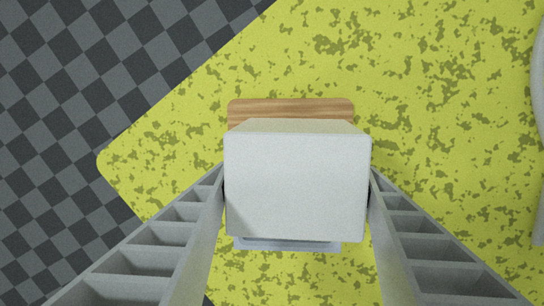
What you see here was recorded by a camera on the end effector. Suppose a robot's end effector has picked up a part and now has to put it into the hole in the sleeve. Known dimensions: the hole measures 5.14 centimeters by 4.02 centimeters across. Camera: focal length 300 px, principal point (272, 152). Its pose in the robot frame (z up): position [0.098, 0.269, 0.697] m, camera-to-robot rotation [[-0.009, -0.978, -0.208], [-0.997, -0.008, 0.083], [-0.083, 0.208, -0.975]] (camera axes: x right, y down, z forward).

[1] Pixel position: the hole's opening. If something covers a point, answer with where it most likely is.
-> (286, 210)

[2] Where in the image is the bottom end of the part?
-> (295, 155)

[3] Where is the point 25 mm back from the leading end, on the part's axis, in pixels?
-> (295, 168)

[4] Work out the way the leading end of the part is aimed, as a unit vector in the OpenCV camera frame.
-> [0.08, -0.21, 0.97]

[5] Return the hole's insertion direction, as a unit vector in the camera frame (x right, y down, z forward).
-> [0.08, -0.21, 0.97]

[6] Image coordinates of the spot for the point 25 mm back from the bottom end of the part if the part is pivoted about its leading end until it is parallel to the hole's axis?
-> (295, 168)

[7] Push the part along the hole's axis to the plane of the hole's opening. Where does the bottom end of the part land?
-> (295, 155)

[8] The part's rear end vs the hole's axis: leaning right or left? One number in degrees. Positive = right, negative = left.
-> 0

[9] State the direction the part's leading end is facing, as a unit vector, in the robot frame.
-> [0.00, 0.00, -1.00]

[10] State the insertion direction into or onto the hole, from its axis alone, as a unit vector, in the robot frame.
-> [0.00, 0.00, -1.00]

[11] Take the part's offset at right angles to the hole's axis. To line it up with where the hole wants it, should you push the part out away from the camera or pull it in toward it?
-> Push out

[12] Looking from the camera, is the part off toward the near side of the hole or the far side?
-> Near side

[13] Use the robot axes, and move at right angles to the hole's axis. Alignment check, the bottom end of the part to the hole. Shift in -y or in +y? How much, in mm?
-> 5 mm +y

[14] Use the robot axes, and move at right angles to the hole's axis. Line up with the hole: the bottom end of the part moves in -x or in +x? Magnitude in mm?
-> 31 mm -x
